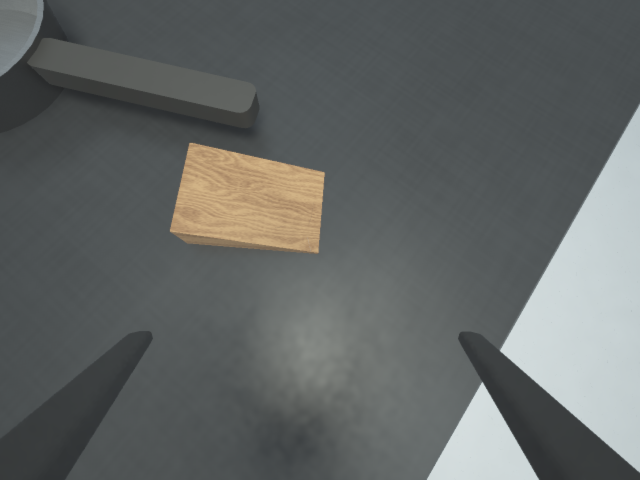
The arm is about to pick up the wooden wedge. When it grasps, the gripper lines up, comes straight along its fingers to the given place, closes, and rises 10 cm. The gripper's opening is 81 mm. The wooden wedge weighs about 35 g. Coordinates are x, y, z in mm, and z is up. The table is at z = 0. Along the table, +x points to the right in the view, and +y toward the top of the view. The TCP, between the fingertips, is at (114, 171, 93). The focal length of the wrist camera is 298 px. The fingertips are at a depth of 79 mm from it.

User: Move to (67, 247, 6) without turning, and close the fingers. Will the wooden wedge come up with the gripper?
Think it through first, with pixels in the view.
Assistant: Open fingertips: (164, 197) and (298, 200)
Their height above the table: 6 mm
Way in: a finger hits the wooden wedge at (299, 203).
Answer: No

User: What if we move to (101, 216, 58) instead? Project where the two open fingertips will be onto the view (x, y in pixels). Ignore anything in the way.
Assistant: (179, 217) and (373, 220)

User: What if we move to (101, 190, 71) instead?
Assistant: (154, 275) and (384, 276)
